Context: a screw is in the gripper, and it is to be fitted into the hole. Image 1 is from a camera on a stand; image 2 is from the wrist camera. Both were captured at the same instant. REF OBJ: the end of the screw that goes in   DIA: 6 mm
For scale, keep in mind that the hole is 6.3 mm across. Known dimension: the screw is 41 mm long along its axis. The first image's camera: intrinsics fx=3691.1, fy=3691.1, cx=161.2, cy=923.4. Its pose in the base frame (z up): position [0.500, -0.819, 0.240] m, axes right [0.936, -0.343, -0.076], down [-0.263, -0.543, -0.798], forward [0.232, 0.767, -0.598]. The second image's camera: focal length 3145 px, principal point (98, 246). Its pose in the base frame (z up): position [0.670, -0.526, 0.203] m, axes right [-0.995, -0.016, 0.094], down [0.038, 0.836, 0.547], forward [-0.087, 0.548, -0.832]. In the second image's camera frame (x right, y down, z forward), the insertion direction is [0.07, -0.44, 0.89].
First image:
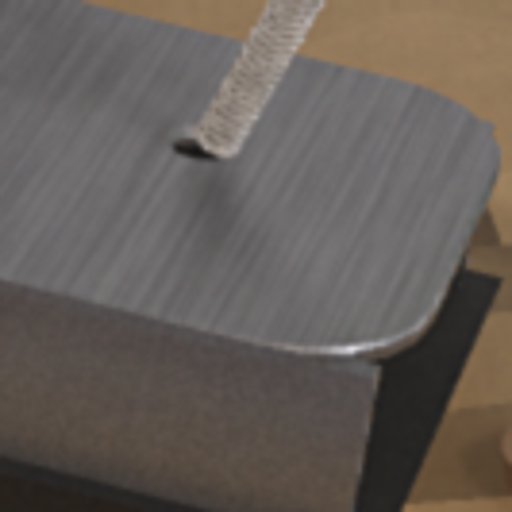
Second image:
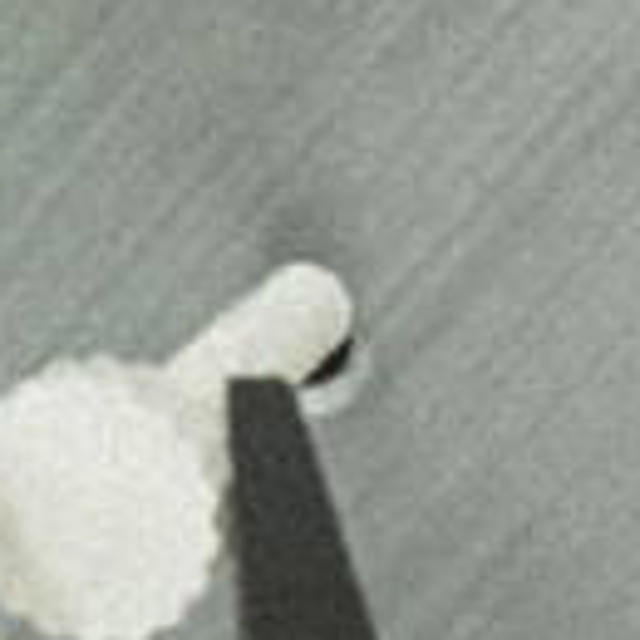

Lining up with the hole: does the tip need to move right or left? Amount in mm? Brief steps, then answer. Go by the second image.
Tip at (306, 308), hole at (304, 355)
Gap along the axis ≈ 2.5 mm
Pushed straight in, it lands at (306, 290)
Its miss has a component of 0.4 px right
Scale that way ≈ 15.63 px/mm
Offset = 0.4 / 15.63 = 0.0 mm
=> 0.0 mm

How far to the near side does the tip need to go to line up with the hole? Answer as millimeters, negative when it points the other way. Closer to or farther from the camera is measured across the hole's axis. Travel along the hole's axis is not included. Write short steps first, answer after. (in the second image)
The second image: tip at (306, 308), hole at (304, 355)
The first image: tip at (215, 142), hole at (199, 142)
Let g be the gap along the axis, d the offset away from the second image's camera, and s the offset to the right in the second image
s ≈ 0.0 mm
In the second image it looks -2.9 mm out along the axis: 0.47 g + 0.88 d = -2.9
In the first image it looks 0.2 mm out along the axis: 0.88 g + 0.42 d - 0.2 s = 0.2
Solving: g = 2.4 mm, d = -4.6 mm
=> -4.6

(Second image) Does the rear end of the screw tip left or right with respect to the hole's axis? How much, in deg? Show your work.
Tip at (306, 308)
30 mm back along its center line: (154, 448)
If it were straight, that would be at (299, 561)
The difference has a component of 147.8 px left
At about 18.38 px/mm, that's 147.8 / 18.38 = 8.0 mm
Its rear end leans asin(8.0 / 30) = 15° that way, so its tip points right
=> 15° left

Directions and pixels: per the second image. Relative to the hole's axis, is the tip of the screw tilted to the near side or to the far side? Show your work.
Tip at (306, 308)
30 mm back along its center line: (154, 448)
If it were straight, that would be at (299, 561)
The difference has a component of 92.4 px to the near side
At about 15.8 px/mm, that's 92.4 / 15.8 = 5.8 mm
Its rear end leans asin(5.8 / 30) = 11° that way, so its tip points to the far side
=> far side
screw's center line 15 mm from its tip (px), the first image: (269, 49)
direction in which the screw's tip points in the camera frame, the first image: [-0.43, 0.63, 0.64]
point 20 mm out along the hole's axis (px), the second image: (300, 516)
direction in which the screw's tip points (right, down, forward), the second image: [0.34, -0.24, 0.91]
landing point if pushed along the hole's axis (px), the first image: (212, 160)

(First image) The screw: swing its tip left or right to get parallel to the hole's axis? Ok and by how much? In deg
19° right

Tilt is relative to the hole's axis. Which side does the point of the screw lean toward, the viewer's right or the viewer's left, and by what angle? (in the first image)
The viewer's left, 19°
